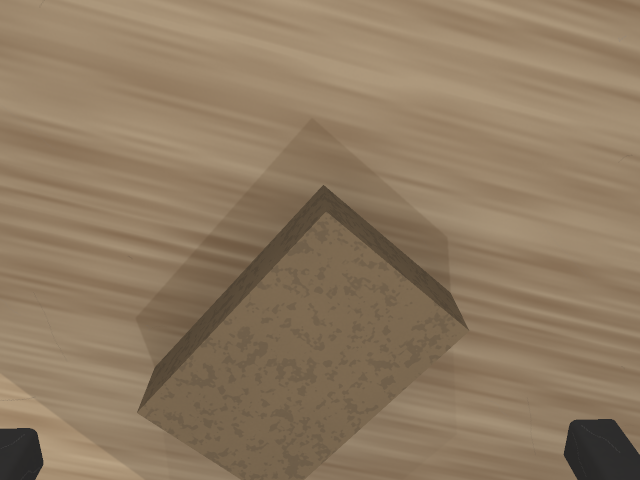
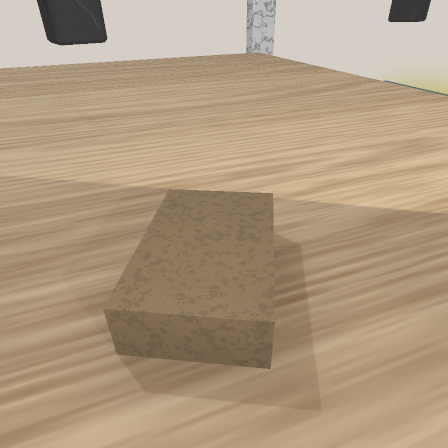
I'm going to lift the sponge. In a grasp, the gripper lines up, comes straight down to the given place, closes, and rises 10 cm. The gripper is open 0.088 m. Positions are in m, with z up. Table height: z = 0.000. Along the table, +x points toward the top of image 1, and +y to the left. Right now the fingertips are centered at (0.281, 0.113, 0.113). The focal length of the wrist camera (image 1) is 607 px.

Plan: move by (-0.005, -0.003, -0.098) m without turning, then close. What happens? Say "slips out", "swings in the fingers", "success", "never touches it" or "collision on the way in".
slips out
